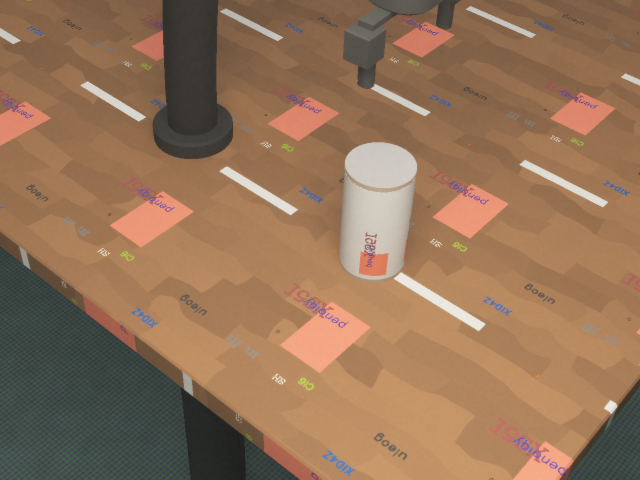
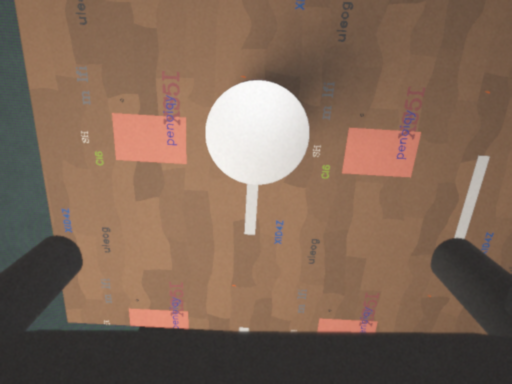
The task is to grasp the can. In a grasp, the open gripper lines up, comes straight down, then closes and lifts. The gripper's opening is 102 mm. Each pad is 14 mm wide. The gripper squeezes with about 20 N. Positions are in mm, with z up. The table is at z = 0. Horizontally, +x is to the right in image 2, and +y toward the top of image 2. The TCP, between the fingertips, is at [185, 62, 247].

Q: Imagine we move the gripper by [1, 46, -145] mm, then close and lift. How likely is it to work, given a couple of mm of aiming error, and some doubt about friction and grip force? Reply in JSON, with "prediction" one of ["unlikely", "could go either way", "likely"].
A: {"prediction": "unlikely"}
